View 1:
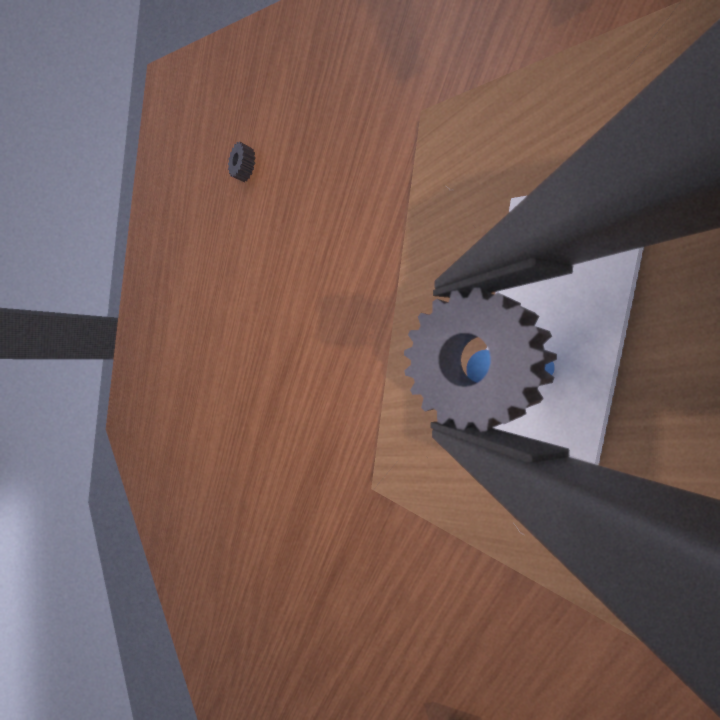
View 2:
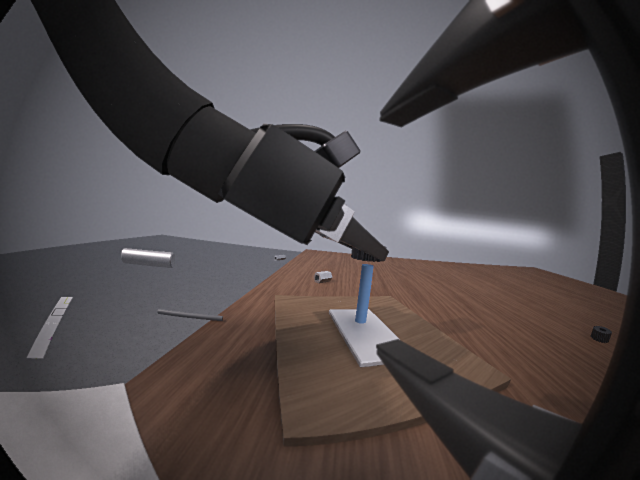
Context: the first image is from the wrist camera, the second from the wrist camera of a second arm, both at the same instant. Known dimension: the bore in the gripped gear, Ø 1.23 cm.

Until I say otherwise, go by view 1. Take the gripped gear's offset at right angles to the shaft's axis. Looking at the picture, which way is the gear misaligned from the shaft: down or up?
Up

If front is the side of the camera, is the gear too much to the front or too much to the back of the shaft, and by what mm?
Too much to the front, 2.2 mm.

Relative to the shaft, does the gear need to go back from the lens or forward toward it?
Back from the lens, 2.2 mm.
